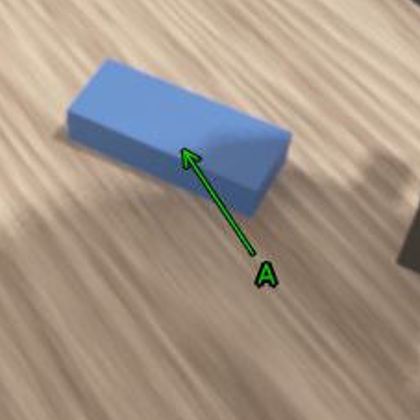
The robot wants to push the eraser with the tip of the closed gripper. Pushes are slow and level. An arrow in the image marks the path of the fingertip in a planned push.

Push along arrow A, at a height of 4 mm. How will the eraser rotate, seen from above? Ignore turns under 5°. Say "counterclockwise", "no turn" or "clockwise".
counterclockwise
